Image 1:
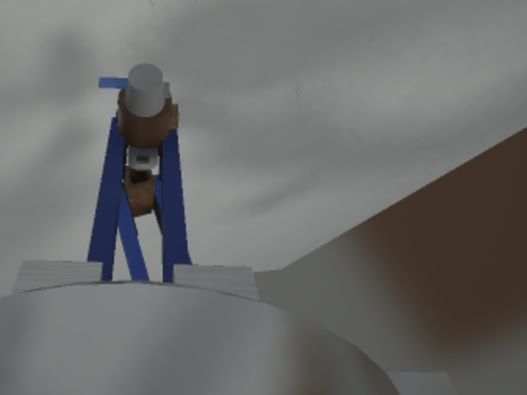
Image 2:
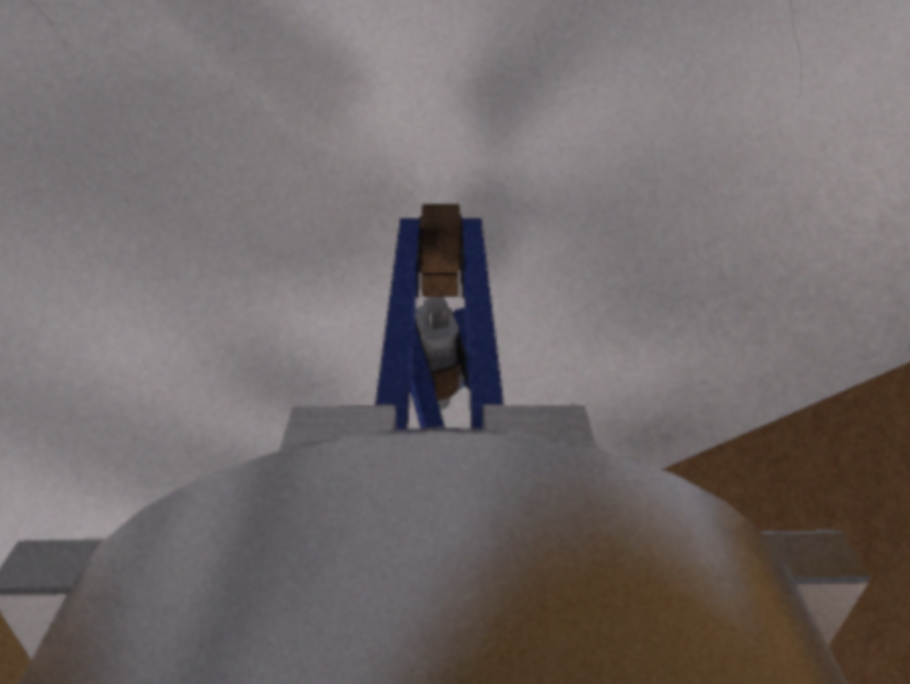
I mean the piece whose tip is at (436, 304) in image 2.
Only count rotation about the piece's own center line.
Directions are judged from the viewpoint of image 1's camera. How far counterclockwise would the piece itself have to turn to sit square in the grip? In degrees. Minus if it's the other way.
0
